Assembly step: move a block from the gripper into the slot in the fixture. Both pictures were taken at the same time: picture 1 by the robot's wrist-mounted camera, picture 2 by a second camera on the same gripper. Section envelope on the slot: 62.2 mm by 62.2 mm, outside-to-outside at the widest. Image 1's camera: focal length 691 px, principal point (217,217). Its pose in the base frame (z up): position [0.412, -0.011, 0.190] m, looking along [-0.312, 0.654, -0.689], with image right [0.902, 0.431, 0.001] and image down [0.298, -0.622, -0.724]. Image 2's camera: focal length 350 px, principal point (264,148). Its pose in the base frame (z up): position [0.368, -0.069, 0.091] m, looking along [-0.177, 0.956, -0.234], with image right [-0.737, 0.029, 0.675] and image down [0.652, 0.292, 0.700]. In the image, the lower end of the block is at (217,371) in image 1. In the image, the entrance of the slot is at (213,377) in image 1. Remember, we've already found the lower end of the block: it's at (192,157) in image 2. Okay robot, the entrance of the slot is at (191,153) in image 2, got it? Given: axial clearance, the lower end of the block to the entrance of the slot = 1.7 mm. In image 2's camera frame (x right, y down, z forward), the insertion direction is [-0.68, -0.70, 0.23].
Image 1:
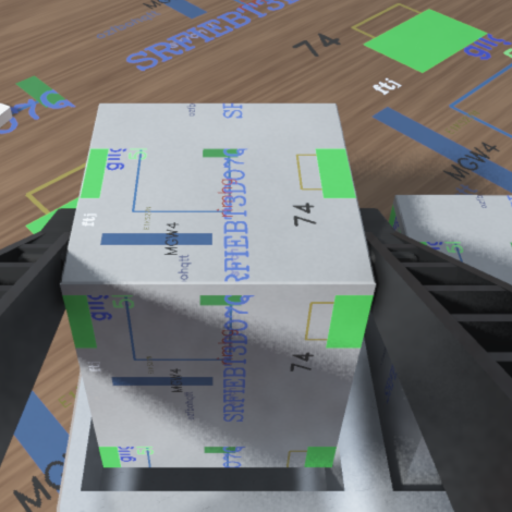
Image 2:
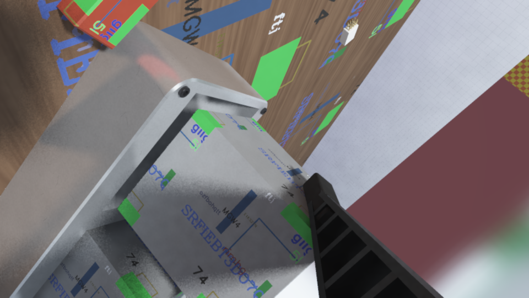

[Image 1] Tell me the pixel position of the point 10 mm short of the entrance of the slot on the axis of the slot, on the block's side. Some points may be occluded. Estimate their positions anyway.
(213,355)

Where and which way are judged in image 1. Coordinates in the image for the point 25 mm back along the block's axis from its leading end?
(217,312)

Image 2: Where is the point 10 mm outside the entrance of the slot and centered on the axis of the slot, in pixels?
(204,168)

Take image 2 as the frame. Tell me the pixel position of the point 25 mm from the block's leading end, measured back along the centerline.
(228,197)

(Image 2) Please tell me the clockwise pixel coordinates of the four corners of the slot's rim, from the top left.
(196,92), (259,108), (187,191), (101,211)

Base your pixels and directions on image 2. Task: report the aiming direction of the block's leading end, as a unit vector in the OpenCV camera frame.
[-0.68, -0.70, 0.23]

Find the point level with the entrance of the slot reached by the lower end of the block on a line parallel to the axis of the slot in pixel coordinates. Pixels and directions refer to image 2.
(190,155)

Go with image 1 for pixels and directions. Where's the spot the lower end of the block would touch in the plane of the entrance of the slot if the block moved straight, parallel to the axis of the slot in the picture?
(217,374)

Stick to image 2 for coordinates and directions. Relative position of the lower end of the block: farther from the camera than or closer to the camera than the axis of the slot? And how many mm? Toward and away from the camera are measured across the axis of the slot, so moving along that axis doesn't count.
1.4 mm farther

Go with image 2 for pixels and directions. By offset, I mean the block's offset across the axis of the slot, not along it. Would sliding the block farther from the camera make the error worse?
Yes

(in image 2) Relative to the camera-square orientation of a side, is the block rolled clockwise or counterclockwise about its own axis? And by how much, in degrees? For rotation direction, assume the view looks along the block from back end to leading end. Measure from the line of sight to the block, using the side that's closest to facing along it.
25° counterclockwise

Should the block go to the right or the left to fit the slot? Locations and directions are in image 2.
It should go to the right.

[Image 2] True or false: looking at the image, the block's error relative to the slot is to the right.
False

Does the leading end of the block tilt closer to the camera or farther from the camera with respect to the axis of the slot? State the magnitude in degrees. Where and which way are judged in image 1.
0°

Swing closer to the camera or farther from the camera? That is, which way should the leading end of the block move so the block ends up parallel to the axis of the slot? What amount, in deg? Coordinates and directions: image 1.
0°

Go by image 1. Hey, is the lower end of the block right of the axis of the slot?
Yes
